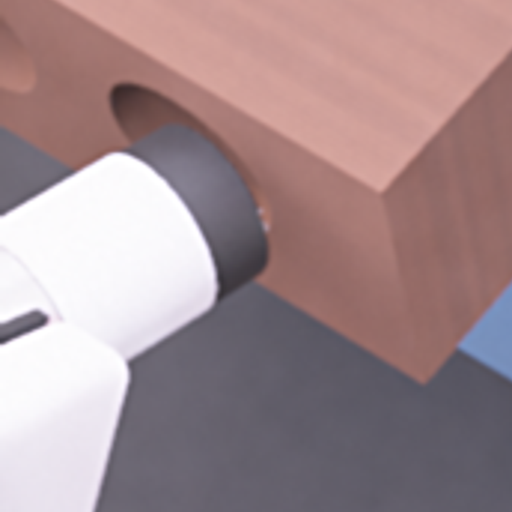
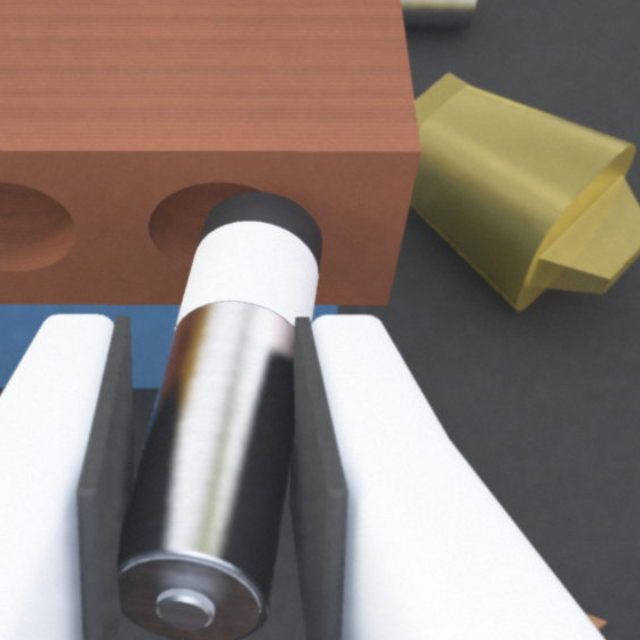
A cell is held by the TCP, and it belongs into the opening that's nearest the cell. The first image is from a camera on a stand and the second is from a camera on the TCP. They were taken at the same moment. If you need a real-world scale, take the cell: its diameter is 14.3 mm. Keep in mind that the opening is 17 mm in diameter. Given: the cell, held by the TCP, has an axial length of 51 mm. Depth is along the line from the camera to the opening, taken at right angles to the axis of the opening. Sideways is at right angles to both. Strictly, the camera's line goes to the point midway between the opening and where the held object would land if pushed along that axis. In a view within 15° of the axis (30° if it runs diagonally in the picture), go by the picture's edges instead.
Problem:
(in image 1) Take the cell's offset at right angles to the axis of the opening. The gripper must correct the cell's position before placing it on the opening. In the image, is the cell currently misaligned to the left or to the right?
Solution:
To the right

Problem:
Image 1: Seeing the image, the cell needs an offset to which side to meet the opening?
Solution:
The left

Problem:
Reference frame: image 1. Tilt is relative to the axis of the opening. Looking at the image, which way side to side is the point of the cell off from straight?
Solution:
Right

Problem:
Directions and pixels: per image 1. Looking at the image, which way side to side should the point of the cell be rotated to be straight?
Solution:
Left

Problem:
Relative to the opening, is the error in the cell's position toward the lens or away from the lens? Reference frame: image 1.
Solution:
Toward the lens

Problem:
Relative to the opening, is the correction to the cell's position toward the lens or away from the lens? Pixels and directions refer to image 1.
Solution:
Away from the lens

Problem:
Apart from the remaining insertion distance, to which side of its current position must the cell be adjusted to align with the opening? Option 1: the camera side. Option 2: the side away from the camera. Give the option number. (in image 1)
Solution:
2

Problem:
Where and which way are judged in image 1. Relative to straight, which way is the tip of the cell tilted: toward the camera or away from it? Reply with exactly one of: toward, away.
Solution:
away
